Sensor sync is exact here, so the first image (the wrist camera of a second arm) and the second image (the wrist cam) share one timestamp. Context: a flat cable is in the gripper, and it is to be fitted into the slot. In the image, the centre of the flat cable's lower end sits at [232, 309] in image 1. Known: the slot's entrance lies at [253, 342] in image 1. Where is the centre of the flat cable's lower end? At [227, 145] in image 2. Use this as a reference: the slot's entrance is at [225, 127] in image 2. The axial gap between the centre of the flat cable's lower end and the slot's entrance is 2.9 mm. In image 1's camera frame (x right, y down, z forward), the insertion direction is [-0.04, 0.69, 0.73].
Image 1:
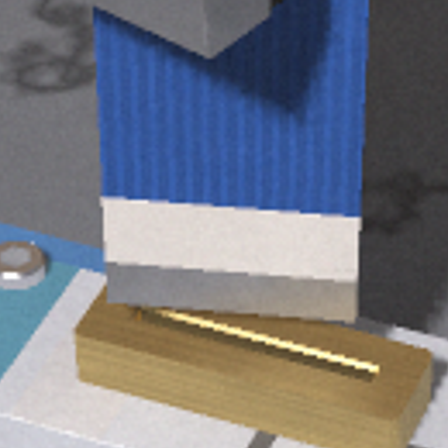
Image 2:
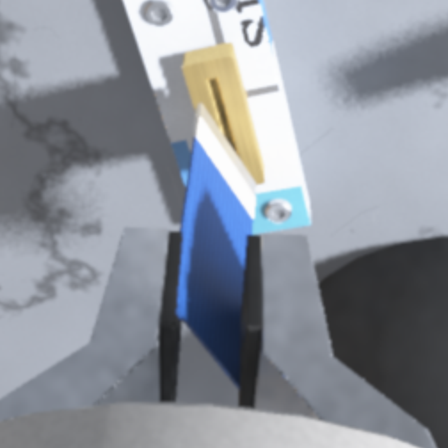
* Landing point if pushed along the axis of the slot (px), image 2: [227, 135]
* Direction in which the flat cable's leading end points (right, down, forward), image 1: [-0.06, 0.71, 0.70]
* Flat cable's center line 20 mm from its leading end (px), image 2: [220, 217]
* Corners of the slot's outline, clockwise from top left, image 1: [140, 306], [375, 368], [369, 379], [133, 316]
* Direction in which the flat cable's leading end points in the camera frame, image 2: [0.13, -0.65, 0.75]
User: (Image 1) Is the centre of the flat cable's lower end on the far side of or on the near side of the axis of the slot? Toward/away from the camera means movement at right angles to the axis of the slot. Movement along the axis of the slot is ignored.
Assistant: Far side
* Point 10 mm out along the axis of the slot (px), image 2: [224, 160]
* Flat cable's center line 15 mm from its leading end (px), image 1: [231, 150]
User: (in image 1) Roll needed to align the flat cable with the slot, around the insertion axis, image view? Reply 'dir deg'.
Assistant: cw 16
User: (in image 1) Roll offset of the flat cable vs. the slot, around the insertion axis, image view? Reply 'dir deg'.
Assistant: ccw 16
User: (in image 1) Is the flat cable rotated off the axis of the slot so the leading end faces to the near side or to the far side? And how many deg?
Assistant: 2° to the near side
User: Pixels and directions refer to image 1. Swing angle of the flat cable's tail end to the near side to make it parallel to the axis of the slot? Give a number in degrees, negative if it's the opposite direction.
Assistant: 2
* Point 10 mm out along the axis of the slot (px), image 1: [251, 243]
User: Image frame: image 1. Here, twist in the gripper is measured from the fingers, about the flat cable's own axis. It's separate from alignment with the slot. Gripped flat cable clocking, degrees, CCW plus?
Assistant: +32°
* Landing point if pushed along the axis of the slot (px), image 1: [232, 336]
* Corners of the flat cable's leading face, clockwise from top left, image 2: [197, 104], [201, 102], [255, 183], [251, 185]
